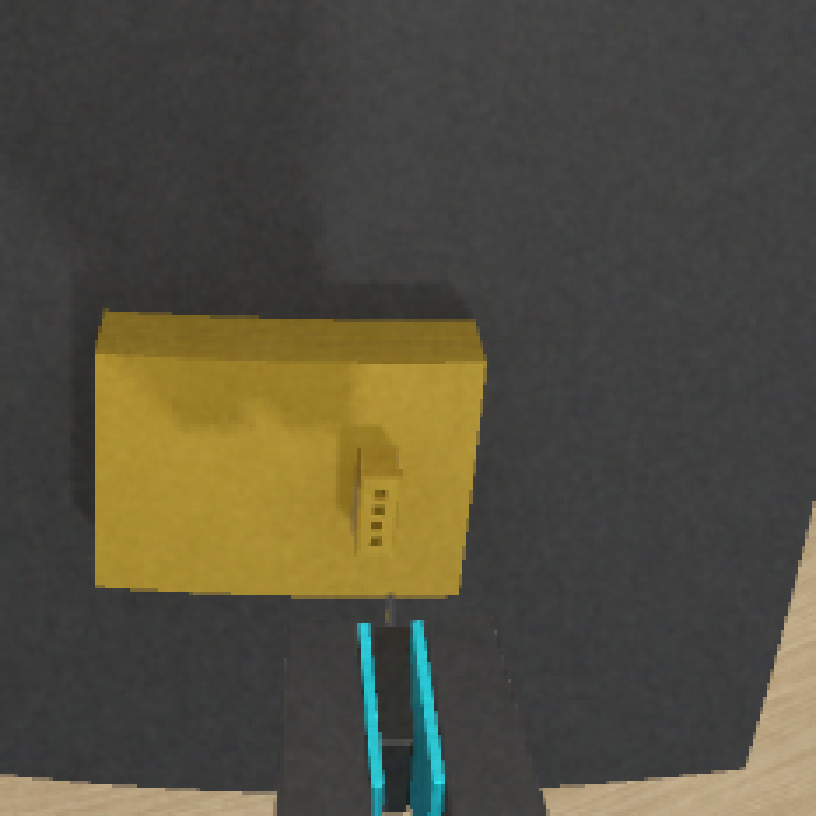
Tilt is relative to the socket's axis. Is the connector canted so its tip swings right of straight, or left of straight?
Right
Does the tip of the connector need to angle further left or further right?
Further left
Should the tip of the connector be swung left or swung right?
It should be swung left.
